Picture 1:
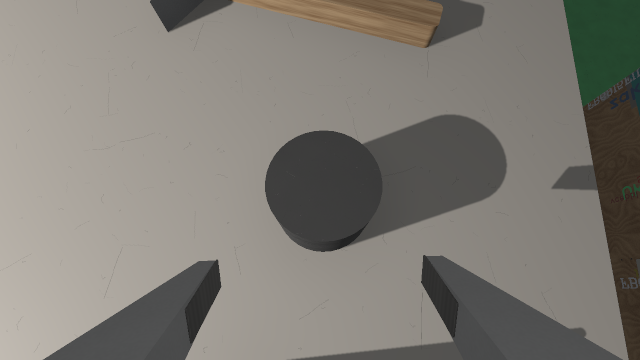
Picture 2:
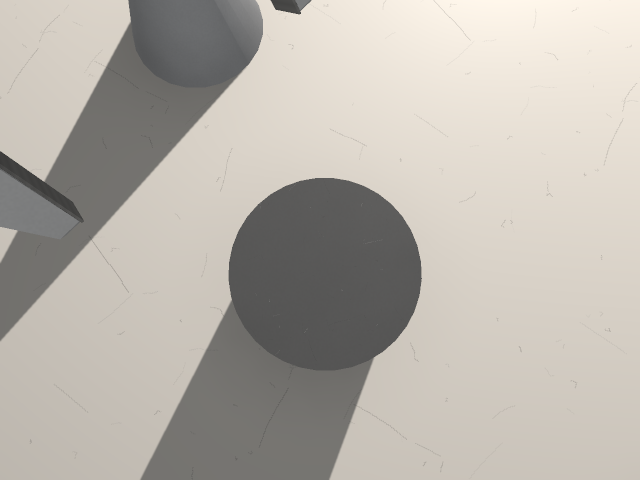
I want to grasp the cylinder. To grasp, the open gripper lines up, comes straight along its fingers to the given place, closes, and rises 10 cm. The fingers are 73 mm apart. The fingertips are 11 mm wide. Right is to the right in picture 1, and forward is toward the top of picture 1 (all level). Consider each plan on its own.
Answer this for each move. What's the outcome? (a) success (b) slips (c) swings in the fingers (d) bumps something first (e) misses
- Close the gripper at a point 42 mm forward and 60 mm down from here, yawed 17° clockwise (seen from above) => a
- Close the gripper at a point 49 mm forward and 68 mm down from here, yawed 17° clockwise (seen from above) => a
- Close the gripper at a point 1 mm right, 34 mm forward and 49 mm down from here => b
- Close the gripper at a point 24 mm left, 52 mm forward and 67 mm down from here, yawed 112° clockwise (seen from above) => b
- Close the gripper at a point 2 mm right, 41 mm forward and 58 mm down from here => a
